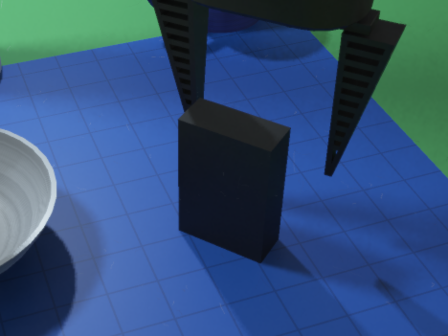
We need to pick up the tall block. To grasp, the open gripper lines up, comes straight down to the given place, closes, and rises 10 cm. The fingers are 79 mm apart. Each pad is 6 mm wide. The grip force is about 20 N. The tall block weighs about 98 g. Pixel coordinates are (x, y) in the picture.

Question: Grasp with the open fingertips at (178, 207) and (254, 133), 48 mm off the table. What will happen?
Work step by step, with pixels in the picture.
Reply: Way in: clear.
The fingers overlap it by 34 mm from their tips.
Width at the pads: 24 mm
Once gripped, the pads press on it head-on.
Weight: about 98 g
Center of mass: (230, 182), 8 mm horizontally from the middle of where it's gripped
The pads can hold that.
Answer: It's held firmly, and lifts cleanly.
